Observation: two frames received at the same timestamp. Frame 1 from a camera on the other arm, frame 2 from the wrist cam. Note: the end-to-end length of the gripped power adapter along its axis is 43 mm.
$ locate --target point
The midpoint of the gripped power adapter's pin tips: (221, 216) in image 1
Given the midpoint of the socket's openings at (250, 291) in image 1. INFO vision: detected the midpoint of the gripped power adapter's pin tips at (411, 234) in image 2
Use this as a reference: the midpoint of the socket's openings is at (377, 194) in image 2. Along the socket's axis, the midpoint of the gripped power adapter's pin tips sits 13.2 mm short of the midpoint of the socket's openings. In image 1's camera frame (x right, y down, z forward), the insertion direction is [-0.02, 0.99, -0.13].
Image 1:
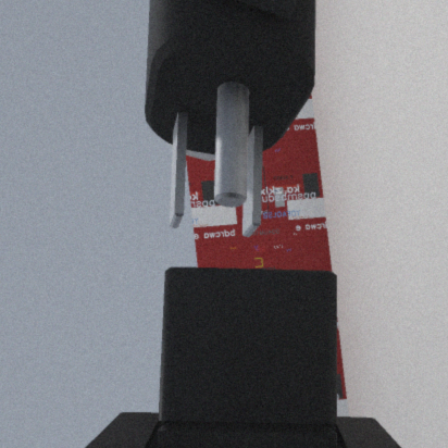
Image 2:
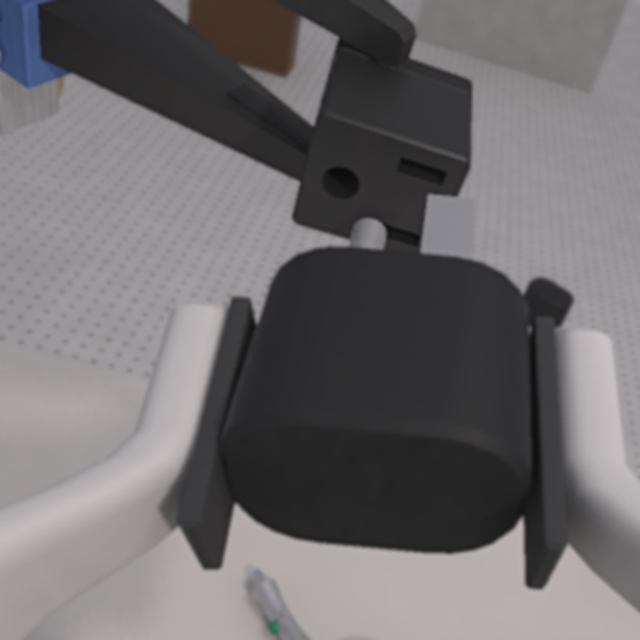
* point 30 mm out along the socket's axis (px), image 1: (255, 98)
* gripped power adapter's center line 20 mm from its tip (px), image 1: (225, 95)
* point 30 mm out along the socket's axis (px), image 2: (355, 333)
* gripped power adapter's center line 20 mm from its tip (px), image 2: (396, 335)
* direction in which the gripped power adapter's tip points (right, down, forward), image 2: [0.07, -0.75, 0.65]
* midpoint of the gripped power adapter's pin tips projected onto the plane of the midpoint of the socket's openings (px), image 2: (417, 178)
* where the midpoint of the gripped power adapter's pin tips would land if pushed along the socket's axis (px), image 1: (218, 298)
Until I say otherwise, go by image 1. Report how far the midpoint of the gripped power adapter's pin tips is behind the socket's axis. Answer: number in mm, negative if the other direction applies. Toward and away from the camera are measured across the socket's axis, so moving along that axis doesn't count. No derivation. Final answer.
5.0
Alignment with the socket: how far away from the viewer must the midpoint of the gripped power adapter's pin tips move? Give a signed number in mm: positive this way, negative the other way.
-5.0
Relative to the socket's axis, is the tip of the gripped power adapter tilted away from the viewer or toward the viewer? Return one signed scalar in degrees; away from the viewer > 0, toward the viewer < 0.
2
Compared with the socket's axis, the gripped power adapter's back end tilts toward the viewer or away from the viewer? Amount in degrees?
toward, 2 degrees
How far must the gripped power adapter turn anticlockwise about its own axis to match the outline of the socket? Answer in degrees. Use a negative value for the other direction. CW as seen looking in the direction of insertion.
-16
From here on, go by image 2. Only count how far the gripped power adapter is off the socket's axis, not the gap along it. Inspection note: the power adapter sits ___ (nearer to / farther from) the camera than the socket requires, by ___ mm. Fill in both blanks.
Nearer to, 3.9 mm
